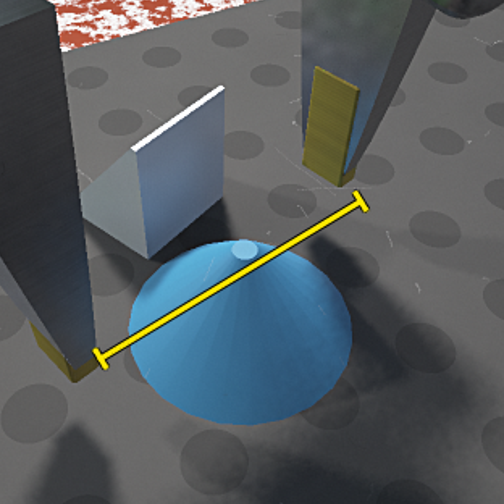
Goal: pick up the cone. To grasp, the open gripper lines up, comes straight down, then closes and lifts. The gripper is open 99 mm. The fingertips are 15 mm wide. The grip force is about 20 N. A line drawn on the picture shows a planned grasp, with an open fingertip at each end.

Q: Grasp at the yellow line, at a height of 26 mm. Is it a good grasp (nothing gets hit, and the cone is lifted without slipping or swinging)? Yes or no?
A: No
